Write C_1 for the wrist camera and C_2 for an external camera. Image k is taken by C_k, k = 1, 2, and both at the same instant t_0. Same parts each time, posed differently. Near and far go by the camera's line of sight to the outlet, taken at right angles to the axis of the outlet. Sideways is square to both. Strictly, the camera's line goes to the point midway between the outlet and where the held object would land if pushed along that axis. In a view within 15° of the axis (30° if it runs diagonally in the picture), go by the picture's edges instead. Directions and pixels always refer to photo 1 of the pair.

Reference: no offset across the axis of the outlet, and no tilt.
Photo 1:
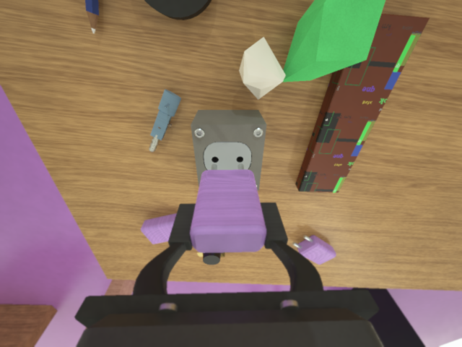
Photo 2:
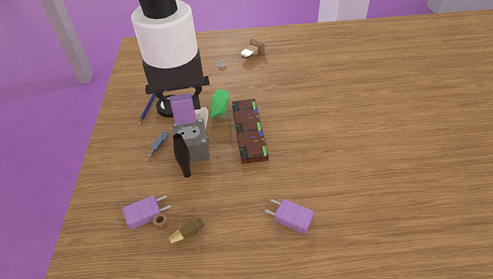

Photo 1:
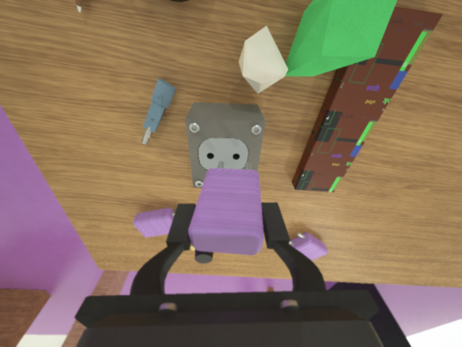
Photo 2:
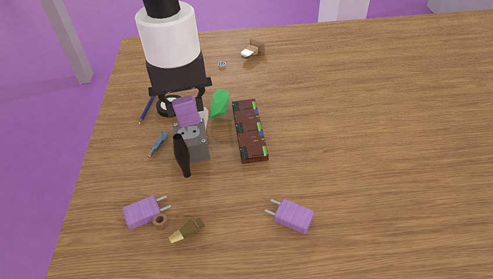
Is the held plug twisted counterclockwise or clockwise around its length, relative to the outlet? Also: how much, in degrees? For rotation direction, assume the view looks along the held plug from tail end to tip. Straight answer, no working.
Counterclockwise, 2 degrees
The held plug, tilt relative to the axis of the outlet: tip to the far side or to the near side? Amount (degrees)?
0 degrees
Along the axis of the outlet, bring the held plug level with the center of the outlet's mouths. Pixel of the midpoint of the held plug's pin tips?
(234, 159)

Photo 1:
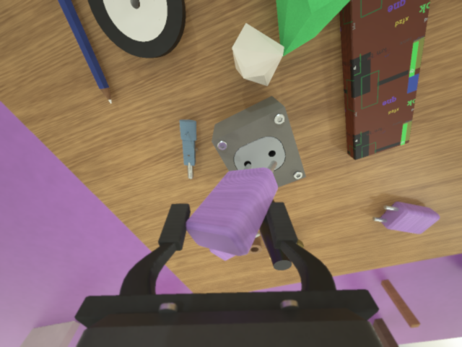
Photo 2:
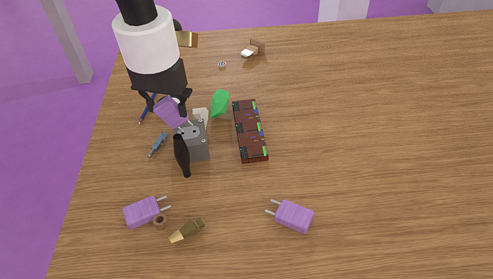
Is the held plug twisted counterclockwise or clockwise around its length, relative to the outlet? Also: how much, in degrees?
0 degrees
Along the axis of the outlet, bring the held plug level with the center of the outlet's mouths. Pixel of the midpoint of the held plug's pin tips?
(259, 158)

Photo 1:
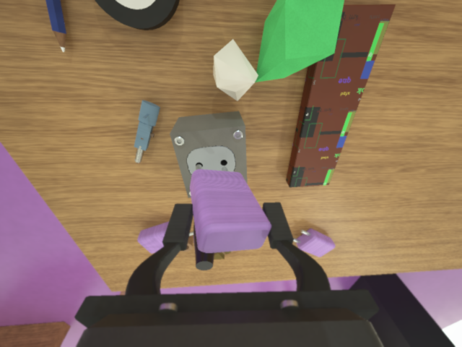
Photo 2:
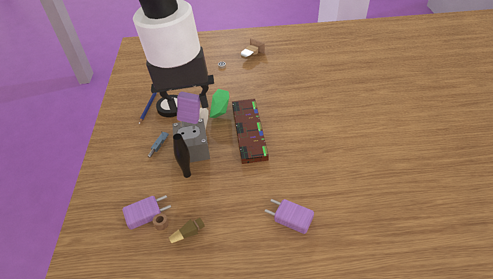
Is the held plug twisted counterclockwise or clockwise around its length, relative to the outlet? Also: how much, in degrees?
Clockwise, 19 degrees
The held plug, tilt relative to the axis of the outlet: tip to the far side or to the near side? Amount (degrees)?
Far side, 2 degrees
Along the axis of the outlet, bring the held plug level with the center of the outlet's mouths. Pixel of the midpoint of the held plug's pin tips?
(211, 161)

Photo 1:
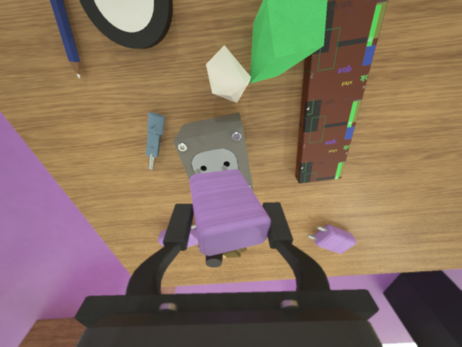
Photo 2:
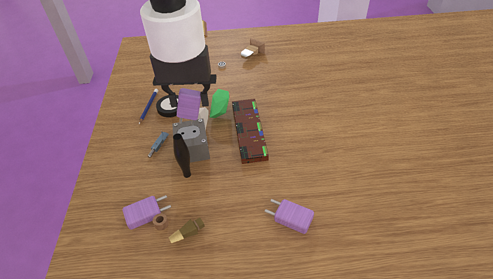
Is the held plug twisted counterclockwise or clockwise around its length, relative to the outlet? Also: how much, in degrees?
Clockwise, 13 degrees
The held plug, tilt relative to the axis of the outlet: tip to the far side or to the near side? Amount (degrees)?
Far side, 5 degrees
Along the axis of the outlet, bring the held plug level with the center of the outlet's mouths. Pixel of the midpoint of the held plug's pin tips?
(212, 160)

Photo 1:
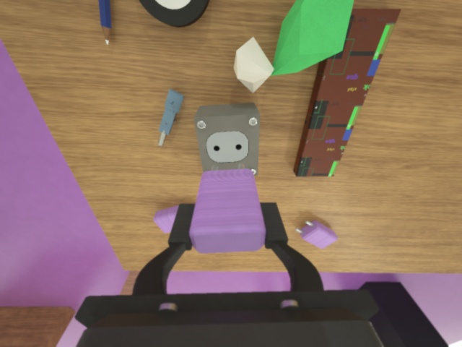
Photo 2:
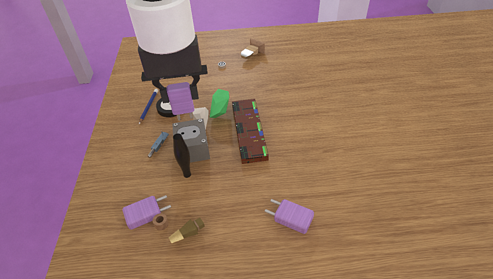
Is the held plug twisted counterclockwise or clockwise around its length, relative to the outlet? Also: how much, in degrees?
0 degrees
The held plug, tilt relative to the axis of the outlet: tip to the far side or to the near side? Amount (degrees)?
0 degrees
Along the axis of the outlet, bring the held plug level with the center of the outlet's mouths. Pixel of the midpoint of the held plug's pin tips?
(227, 147)
